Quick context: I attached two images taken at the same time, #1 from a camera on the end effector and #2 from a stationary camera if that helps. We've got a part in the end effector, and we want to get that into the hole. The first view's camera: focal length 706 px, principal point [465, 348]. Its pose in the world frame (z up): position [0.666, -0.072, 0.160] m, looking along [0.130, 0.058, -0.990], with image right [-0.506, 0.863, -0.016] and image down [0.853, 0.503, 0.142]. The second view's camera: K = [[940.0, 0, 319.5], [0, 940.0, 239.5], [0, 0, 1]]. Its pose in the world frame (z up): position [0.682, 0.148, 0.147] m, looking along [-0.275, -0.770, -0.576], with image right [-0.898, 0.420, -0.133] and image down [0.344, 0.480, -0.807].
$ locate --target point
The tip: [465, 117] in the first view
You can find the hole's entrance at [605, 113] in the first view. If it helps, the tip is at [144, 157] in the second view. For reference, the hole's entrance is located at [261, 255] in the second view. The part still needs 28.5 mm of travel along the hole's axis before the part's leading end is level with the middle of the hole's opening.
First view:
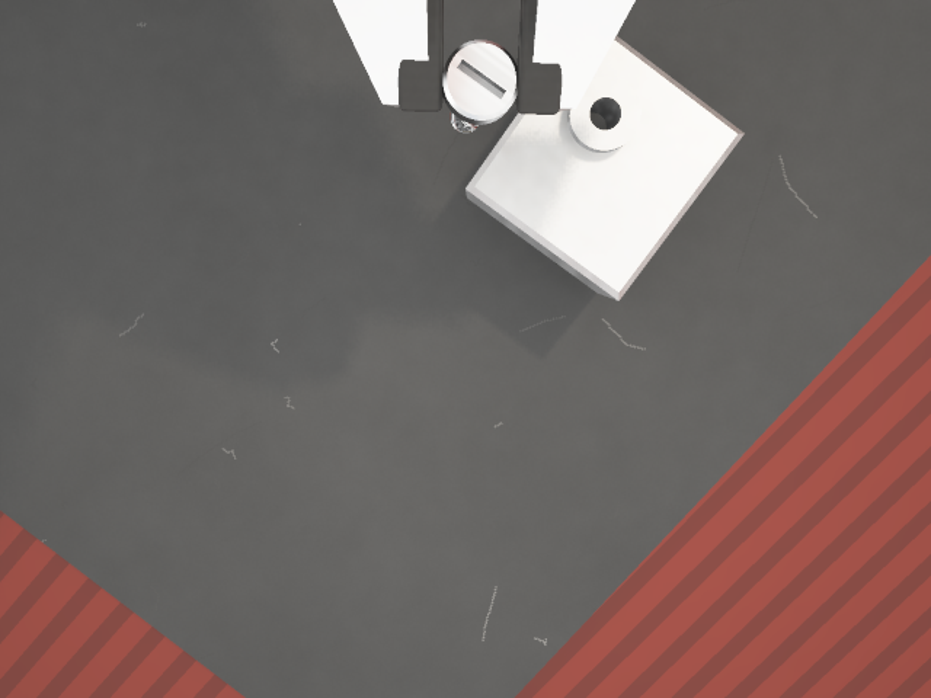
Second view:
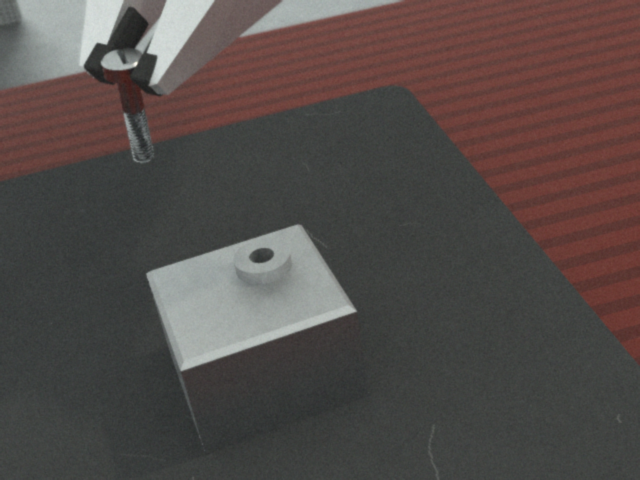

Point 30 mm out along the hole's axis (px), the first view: [634, 83]
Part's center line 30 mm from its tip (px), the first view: [481, 81]
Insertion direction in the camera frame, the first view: [0.02, -0.14, 0.99]
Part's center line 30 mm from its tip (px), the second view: [123, 61]
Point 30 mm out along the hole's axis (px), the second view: [242, 165]
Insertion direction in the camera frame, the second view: [0.13, 0.81, 0.58]
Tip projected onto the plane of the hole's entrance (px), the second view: [167, 239]
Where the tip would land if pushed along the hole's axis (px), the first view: [467, 139]

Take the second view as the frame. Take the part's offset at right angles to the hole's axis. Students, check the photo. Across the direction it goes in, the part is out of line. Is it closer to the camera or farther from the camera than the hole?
Farther

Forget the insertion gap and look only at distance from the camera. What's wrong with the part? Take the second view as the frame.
Too far from the camera.

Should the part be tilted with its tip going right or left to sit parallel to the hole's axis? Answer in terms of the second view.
Right

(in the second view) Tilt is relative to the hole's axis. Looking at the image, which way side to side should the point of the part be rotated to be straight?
Right

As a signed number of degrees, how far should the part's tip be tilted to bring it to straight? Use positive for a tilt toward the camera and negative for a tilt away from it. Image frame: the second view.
+4.1°

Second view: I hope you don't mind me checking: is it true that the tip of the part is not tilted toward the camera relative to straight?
Yes

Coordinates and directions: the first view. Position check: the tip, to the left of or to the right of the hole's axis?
Left

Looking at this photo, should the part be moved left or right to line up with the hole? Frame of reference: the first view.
It should be moved right.
